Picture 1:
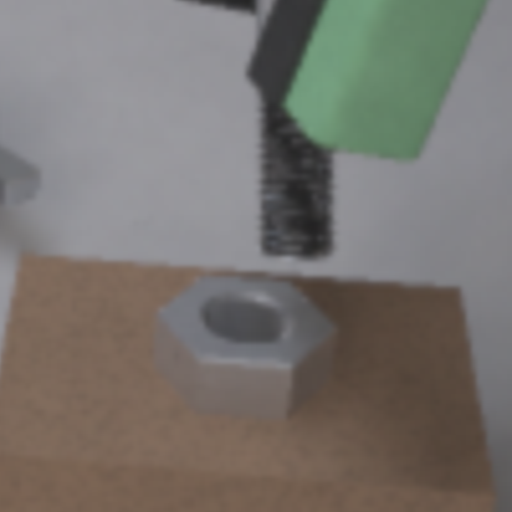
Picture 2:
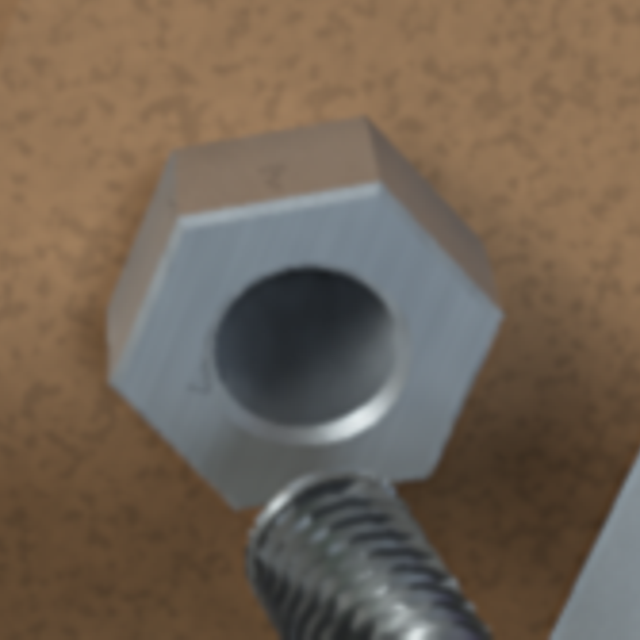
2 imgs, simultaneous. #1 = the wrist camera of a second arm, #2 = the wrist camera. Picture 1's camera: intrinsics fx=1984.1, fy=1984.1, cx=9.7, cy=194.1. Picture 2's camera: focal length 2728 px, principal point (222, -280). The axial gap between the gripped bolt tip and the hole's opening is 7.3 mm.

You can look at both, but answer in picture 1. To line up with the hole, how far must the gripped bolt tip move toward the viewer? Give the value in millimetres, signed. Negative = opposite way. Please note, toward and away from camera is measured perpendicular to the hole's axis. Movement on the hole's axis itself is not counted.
2.2
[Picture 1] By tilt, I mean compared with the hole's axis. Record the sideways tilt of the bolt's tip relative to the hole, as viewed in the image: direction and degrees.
Right, 6°
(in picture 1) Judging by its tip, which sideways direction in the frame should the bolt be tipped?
Left
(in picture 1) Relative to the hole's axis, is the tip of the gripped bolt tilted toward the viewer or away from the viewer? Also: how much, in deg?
toward, 14 degrees
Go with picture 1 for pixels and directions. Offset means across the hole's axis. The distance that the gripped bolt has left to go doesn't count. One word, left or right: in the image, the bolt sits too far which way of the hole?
right
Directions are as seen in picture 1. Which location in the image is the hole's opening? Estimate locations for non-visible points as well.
(246, 317)
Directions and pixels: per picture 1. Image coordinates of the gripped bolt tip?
(296, 252)
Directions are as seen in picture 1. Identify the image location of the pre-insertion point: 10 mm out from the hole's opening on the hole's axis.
(254, 236)
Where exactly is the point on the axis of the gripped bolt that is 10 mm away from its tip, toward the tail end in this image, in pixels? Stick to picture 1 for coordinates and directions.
(296, 159)
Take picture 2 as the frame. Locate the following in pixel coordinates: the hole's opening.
(307, 354)
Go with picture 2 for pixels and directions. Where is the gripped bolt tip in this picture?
(324, 539)
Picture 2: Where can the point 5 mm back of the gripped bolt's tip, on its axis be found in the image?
(364, 606)
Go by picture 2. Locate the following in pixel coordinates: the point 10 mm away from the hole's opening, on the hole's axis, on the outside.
(326, 481)
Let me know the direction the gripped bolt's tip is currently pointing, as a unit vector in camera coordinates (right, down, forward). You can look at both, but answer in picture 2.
[-0.32, -0.32, 0.89]
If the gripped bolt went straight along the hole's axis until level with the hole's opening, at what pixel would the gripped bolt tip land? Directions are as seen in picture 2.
(310, 444)
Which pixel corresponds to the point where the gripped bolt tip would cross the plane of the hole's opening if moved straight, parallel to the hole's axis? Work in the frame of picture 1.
(290, 310)
